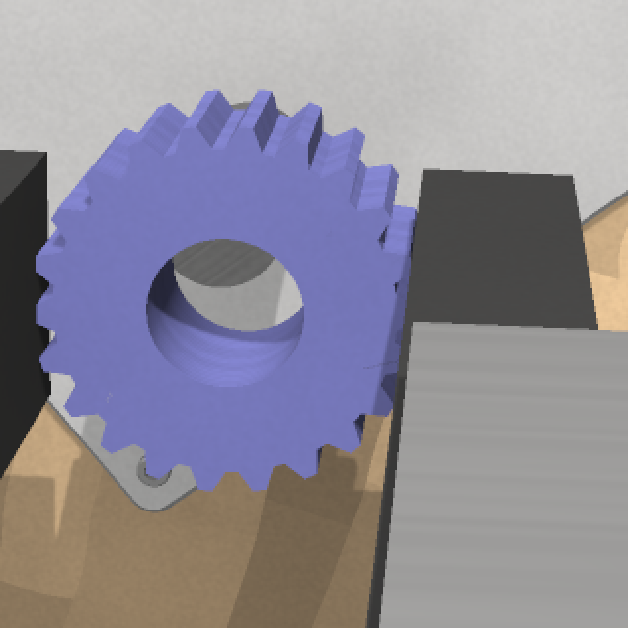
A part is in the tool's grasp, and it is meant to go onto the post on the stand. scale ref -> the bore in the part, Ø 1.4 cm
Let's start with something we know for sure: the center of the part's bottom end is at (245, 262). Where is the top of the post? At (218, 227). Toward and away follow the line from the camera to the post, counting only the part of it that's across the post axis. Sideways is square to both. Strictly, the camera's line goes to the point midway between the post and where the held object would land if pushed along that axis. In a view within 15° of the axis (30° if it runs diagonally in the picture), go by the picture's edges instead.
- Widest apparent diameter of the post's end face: 129 px
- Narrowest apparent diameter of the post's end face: 120 px
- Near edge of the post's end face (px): (242, 171)
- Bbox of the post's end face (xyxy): [154, 166, 282, 287]
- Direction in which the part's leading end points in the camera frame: [0.00, -0.23, 0.97]
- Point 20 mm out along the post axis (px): (183, 301)
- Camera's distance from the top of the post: 17.0 cm
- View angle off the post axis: 21.2 degrees
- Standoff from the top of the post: 0.78 cm
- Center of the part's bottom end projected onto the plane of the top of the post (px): (256, 235)
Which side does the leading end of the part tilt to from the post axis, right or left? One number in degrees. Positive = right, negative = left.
0.0
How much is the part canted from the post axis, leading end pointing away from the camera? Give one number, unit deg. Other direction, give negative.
0.0
